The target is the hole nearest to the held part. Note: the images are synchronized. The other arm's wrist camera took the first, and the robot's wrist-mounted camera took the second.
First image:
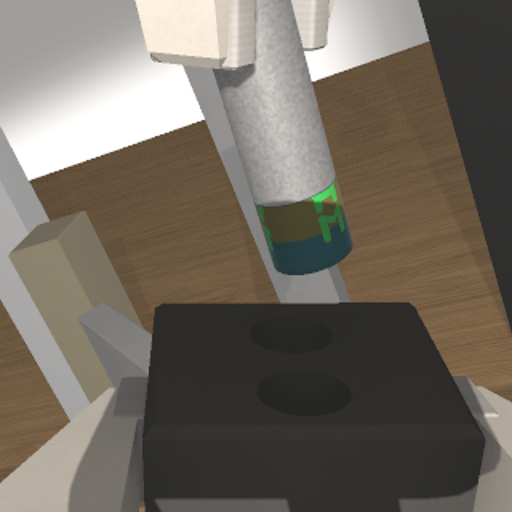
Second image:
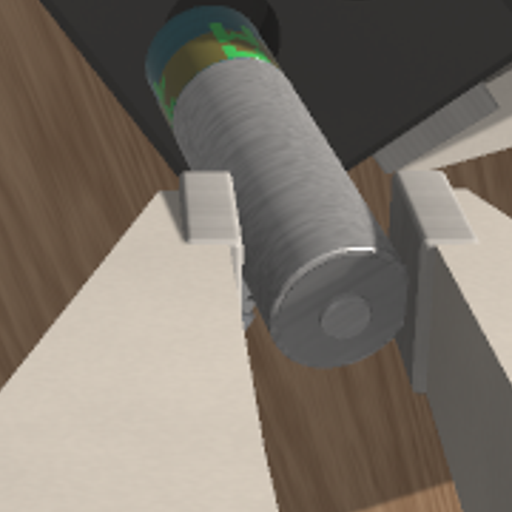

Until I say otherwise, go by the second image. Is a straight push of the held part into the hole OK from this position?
Not yet. Swing the held part's rear end 11° left and 15° to the near side, pivoting on its tip. Move the held part 3 mm right and 2 mm to the far side. Then push it straight in.
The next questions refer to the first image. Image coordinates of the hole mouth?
(291, 334)
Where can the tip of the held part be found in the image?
(313, 256)
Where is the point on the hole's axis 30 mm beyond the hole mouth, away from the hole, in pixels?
(299, 170)
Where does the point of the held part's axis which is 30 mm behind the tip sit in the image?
(266, 90)
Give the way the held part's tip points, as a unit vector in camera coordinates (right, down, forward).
[0.32, 0.81, 0.50]
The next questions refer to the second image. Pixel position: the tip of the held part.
(202, 57)
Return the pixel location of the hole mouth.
(221, 38)
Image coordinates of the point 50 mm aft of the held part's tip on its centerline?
(343, 311)
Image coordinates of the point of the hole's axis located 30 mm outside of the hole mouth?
(235, 112)
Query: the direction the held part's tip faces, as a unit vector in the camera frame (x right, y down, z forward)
[-0.20, -0.52, 0.83]
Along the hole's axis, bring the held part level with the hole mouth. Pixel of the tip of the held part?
(197, 24)
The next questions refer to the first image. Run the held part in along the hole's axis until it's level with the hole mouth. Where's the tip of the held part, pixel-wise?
(308, 331)
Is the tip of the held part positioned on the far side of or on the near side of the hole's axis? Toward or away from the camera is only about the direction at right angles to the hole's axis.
far side
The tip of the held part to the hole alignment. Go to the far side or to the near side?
near side
